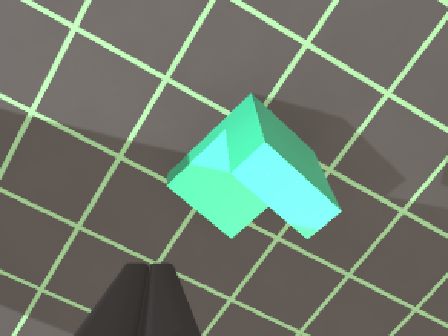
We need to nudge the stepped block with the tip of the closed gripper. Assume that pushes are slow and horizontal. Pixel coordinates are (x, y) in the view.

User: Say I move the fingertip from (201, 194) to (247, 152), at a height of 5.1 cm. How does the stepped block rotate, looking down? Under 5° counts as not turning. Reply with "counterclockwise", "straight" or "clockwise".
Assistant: clockwise
